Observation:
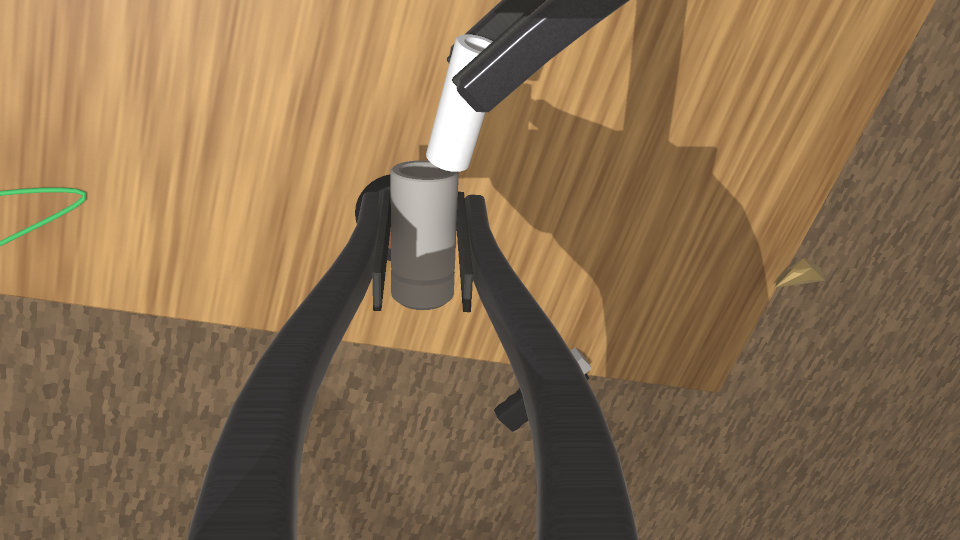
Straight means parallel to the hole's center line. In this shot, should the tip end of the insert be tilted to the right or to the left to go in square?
It should be tilted to the right.
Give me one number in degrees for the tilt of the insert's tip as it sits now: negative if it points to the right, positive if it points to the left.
+12°
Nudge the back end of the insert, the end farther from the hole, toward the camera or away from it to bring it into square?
Away from it
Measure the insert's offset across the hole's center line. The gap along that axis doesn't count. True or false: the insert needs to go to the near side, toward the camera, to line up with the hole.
False
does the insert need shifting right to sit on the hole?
no
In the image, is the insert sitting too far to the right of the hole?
Yes
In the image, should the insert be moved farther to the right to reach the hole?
No
